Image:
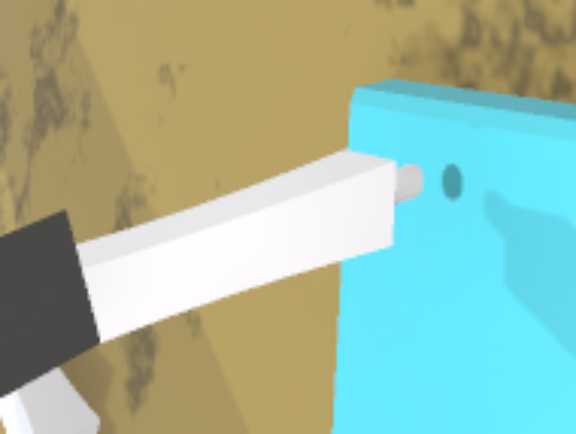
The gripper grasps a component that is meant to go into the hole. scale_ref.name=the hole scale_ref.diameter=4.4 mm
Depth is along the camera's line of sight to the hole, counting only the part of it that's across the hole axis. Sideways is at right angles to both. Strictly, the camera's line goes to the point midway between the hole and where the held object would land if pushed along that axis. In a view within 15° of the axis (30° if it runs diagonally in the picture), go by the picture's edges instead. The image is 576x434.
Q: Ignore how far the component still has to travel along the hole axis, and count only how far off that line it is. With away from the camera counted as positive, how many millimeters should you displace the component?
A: 1.4 mm

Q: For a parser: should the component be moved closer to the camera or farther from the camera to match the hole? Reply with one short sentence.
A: It should be moved farther from the camera.

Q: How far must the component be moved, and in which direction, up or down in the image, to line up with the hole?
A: 1.8 mm down
